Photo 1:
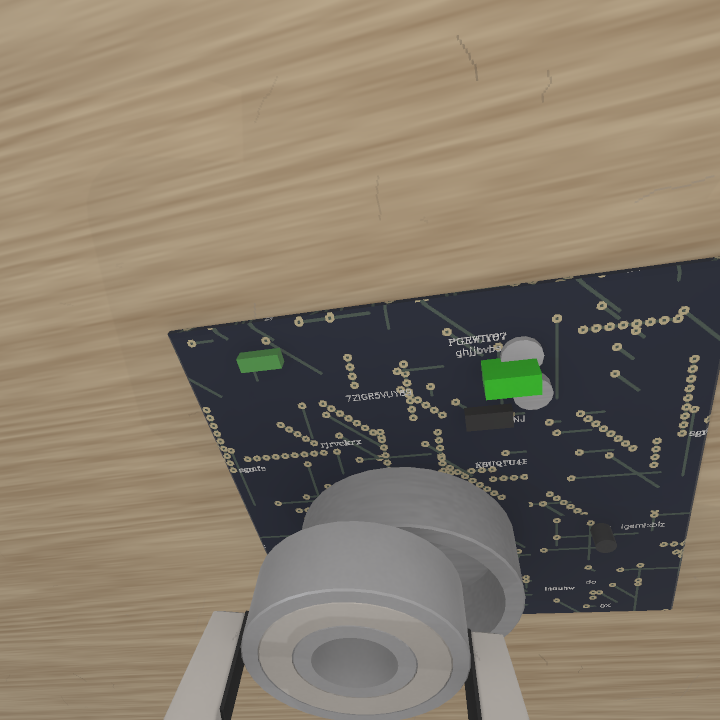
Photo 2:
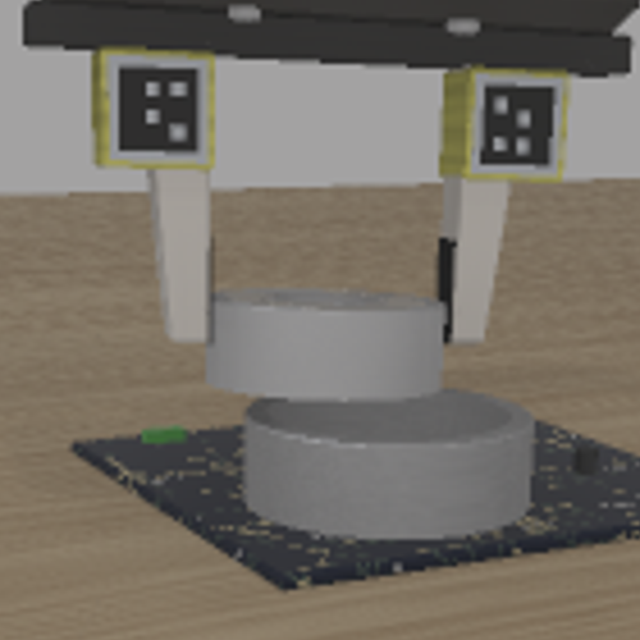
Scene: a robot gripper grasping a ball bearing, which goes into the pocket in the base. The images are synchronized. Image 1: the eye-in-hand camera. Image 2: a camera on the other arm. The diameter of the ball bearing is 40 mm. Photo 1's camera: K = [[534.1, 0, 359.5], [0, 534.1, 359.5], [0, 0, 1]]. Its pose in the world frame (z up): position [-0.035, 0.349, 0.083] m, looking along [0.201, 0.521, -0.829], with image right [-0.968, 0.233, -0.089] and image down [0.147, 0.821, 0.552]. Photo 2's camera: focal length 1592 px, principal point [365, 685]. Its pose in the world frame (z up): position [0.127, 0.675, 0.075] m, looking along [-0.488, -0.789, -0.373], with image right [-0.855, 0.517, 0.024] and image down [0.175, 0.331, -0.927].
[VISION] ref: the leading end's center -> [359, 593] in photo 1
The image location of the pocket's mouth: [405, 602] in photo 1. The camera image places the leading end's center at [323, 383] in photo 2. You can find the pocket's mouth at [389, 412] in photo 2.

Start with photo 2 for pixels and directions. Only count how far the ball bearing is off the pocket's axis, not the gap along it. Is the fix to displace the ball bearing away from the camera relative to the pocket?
No

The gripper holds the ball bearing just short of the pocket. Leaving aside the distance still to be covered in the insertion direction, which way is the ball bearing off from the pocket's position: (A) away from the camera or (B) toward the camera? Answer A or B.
A

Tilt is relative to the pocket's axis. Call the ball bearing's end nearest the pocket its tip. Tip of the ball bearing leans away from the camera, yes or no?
No

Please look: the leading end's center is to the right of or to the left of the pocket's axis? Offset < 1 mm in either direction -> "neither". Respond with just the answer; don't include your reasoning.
left

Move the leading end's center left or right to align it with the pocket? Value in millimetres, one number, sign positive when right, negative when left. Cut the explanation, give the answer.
11

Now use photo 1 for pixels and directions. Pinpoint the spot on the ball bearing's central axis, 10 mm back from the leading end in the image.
[355, 642]

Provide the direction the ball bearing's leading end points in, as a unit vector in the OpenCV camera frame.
[0.06, -0.51, 0.86]

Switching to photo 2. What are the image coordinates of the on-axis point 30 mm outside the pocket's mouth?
[394, 226]

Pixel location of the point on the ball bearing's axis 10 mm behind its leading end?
[324, 322]

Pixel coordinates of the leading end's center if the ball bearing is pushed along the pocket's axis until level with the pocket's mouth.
[322, 404]

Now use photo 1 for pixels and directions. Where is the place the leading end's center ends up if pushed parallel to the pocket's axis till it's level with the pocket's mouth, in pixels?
[360, 576]

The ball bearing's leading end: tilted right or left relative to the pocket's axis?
left

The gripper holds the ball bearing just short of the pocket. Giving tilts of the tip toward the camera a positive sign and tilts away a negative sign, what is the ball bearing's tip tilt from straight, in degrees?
-3°
